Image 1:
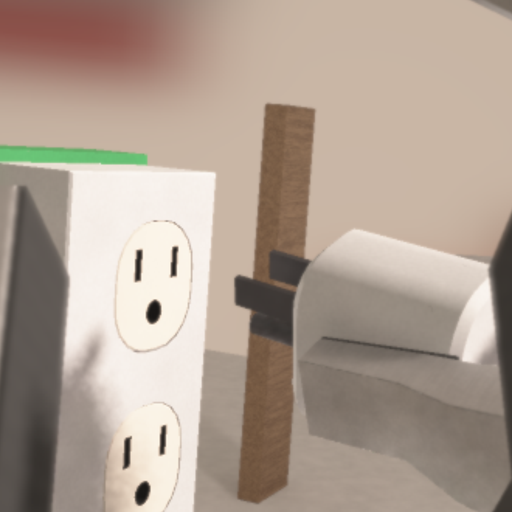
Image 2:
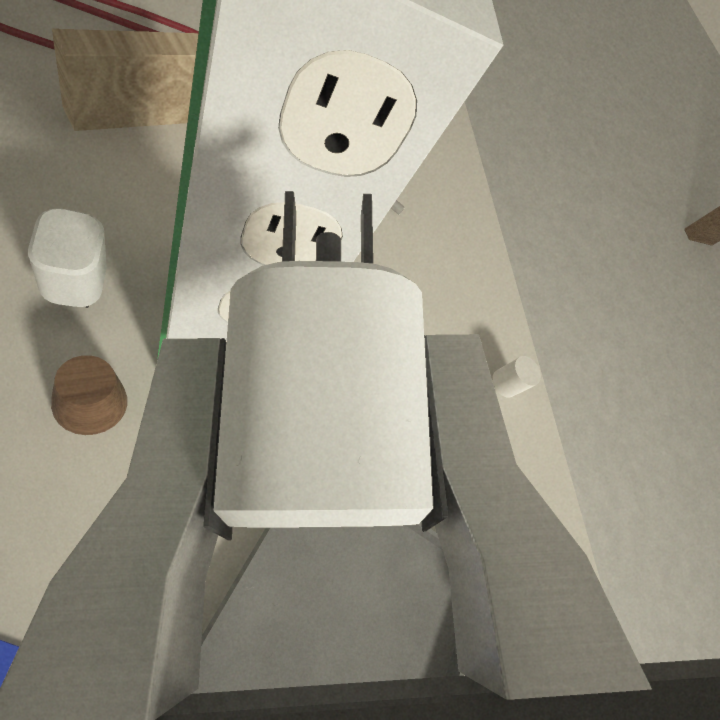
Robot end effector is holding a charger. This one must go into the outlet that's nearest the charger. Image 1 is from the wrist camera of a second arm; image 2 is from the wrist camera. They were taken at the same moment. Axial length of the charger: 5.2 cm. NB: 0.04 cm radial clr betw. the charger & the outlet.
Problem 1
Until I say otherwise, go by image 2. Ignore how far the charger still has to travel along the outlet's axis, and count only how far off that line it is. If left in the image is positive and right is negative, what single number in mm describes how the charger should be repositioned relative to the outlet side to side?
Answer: -4.1 mm
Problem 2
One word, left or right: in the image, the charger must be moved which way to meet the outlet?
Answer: right
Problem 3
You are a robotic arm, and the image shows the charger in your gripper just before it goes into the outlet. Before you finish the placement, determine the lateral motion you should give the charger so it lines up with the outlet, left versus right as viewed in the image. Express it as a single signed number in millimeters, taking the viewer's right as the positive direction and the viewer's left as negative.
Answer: +4.1 mm
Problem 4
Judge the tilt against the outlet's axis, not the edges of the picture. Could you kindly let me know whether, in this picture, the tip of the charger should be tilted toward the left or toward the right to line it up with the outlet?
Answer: The tip should be tilted toward the left.
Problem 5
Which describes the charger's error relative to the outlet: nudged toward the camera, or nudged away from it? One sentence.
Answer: It's nudged toward the camera.
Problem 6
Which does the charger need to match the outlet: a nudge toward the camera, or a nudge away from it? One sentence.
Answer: It needs a nudge away from the camera.
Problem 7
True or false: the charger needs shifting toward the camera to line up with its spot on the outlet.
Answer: False
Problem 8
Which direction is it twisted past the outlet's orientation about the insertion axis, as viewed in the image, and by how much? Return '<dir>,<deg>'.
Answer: counterclockwise,20.2
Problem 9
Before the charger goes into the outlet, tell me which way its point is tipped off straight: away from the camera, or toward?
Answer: Toward
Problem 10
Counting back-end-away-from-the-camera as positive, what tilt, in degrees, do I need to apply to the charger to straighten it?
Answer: -7.4 degrees
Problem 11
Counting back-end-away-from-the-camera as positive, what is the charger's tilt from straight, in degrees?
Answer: 7.4 degrees
